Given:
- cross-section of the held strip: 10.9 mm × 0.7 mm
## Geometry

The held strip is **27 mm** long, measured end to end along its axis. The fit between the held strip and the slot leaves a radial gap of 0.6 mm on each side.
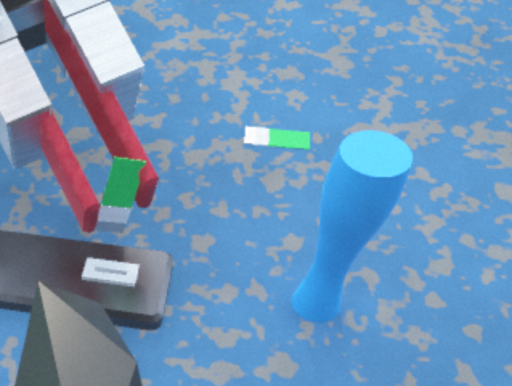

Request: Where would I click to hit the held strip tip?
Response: (108, 231)

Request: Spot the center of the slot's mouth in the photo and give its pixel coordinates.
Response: (110, 270)

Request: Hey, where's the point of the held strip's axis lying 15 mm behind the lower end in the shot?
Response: (119, 193)

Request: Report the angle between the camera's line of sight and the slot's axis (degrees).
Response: 41

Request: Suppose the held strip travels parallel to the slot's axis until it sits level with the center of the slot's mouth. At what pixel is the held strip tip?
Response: (109, 255)

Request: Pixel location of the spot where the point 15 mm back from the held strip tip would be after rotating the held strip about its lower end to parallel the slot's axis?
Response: (107, 198)

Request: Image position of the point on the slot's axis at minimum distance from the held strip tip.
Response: (110, 246)

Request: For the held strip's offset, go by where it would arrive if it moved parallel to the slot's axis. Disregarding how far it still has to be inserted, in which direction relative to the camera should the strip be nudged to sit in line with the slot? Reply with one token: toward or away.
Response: toward

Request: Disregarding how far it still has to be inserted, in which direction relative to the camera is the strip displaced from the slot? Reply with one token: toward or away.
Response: away

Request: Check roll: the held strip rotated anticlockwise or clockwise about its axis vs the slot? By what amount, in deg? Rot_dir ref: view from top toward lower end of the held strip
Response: 23° anticlockwise

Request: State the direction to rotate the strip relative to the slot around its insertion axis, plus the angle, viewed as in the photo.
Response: clockwise, 23°

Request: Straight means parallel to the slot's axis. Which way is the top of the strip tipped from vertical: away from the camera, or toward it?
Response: away

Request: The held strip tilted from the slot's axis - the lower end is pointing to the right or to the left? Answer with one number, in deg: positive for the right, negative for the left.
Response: -16
